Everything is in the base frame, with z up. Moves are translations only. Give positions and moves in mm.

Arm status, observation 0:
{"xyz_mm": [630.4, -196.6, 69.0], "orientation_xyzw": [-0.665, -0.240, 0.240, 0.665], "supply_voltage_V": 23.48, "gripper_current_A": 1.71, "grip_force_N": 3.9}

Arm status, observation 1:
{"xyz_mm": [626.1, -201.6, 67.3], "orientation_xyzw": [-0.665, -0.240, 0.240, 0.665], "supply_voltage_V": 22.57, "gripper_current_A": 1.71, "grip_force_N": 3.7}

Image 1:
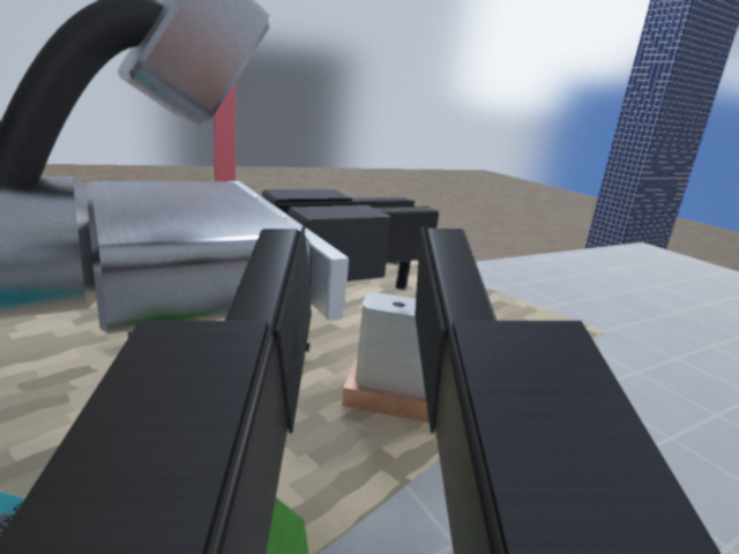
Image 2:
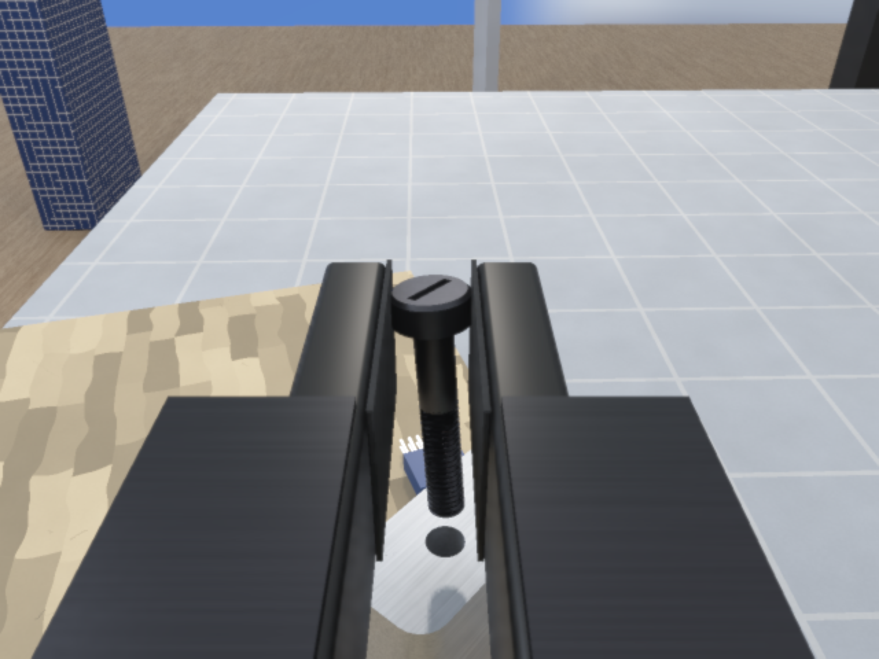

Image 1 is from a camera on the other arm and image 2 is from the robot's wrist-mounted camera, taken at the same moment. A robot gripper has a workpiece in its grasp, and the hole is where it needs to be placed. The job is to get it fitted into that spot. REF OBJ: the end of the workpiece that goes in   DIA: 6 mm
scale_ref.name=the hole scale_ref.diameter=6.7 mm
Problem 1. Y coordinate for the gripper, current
-201.6 mm
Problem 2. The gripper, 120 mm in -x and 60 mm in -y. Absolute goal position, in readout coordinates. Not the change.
[506.1, -261.6, 67.3]
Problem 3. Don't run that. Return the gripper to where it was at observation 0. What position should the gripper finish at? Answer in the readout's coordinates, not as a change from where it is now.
[630.4, -196.6, 69.0]
